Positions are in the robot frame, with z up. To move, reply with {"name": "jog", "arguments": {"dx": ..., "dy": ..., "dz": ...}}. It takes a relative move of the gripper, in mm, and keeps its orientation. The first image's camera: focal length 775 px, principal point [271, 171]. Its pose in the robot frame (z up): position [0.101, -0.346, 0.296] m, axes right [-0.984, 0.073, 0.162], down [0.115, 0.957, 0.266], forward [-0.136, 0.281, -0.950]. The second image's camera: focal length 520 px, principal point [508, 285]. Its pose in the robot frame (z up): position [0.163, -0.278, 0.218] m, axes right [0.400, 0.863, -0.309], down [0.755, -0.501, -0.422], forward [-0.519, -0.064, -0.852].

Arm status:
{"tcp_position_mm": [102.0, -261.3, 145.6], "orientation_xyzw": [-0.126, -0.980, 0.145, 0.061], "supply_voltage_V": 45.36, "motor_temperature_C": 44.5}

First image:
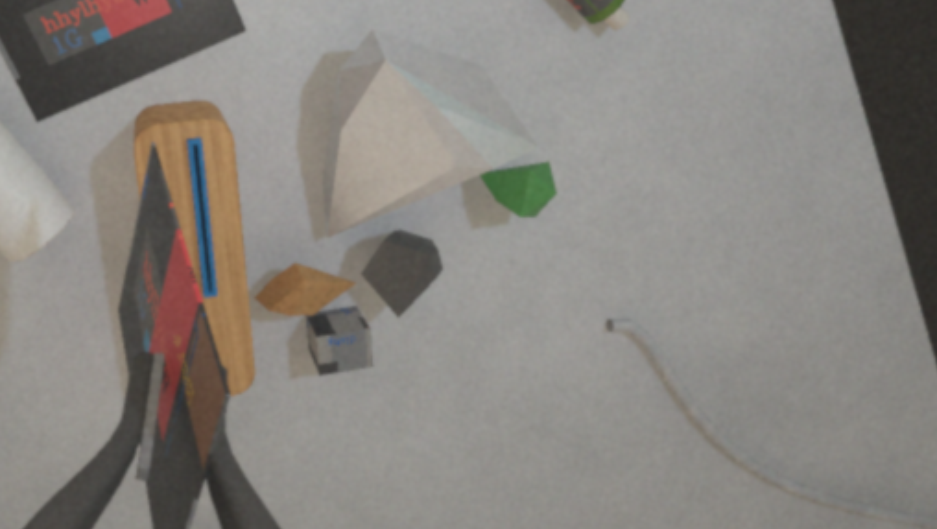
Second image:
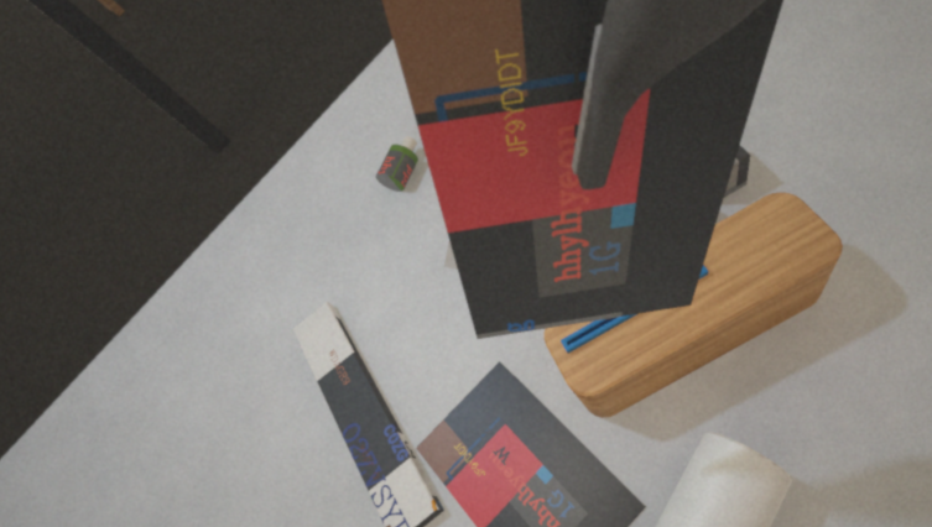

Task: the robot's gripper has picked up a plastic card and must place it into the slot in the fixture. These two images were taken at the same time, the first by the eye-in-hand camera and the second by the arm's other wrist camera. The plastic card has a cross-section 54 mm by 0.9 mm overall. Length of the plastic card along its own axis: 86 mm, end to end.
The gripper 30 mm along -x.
{"name": "jog", "arguments": {"dx": -30.0, "dy": 0.0, "dz": 0.0}}
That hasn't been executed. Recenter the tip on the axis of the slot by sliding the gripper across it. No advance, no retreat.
{"name": "jog", "arguments": {"dx": -20.7, "dy": 19.7, "dz": 0.0}}
